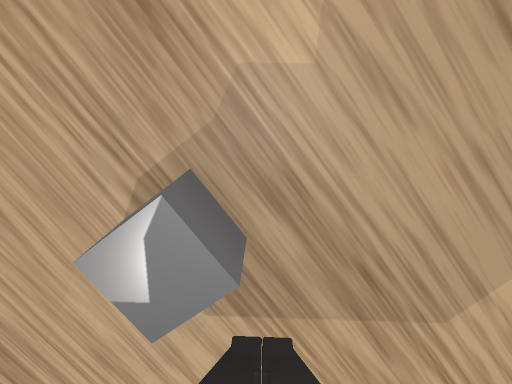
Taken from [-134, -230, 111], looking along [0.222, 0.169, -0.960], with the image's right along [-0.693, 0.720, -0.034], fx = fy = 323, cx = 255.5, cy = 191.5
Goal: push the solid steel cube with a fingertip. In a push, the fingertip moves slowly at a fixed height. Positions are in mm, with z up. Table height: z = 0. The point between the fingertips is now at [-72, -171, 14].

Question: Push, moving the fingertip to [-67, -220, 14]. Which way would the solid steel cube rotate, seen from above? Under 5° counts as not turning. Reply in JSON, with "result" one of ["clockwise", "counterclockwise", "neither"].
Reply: {"result": "clockwise"}
